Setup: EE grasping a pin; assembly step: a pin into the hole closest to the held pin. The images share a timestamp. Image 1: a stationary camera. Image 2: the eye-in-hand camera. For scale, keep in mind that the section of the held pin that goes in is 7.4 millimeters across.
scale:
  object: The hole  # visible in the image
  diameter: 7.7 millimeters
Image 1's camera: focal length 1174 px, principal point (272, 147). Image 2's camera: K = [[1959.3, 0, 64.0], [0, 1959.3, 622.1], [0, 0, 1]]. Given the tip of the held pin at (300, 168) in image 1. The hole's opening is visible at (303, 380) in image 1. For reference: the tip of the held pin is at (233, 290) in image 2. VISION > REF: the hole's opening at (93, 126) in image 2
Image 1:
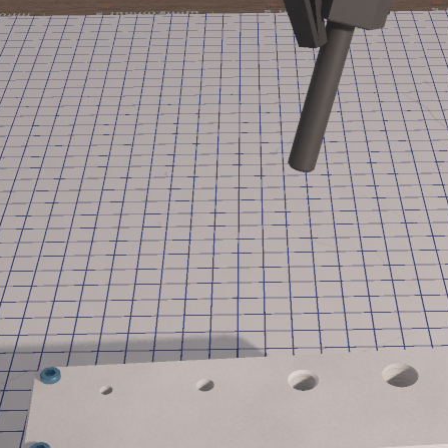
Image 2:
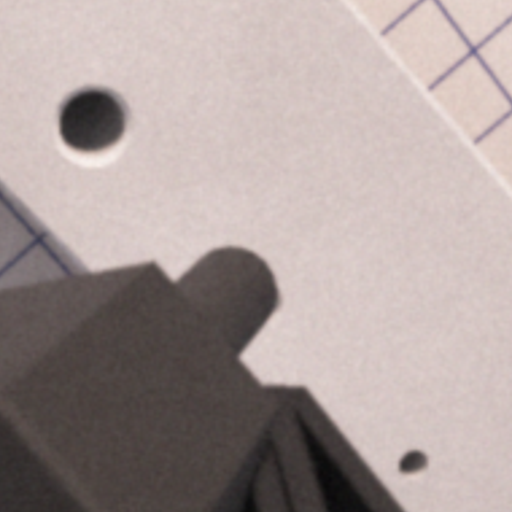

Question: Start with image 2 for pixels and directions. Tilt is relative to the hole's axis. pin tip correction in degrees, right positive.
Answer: -21
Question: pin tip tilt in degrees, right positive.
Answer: 21
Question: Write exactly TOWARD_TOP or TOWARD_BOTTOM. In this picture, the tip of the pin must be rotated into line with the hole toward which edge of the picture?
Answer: TOWARD_TOP
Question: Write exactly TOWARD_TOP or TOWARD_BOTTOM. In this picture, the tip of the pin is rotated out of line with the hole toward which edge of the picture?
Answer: TOWARD_BOTTOM
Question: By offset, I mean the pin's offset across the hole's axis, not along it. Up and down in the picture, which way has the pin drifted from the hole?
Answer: Up
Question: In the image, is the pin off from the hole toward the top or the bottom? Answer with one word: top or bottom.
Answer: top
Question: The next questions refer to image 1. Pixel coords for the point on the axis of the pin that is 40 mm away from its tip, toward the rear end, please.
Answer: (341, 23)
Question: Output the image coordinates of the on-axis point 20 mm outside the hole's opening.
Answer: (303, 327)
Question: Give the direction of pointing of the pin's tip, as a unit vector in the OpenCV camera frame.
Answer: [-0.26, 0.93, 0.25]
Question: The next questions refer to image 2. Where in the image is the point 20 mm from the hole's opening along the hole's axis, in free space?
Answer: (113, 161)
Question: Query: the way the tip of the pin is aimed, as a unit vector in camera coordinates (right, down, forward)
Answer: [0.27, -0.36, 0.89]
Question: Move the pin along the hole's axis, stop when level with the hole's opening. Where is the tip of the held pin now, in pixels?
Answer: (121, 118)
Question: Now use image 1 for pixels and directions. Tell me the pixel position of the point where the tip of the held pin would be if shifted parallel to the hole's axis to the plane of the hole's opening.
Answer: (298, 386)
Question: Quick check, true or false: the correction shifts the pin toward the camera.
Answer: False
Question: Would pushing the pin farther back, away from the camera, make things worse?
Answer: No
